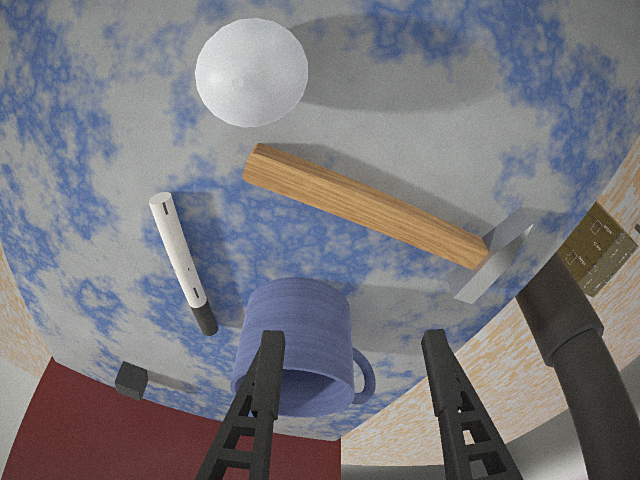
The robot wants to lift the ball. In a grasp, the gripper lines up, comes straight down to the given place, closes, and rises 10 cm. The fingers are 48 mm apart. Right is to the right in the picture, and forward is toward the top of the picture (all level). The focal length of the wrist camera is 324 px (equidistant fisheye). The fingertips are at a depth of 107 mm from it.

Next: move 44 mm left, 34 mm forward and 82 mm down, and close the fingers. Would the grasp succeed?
No.

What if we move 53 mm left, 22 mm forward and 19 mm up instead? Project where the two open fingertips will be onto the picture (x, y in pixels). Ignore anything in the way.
(102, 329) and (252, 346)

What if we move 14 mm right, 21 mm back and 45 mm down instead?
(326, 285) and (422, 285)

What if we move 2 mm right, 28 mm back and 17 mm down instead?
(297, 341) and (405, 341)

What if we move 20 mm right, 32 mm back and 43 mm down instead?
(337, 303) and (429, 302)
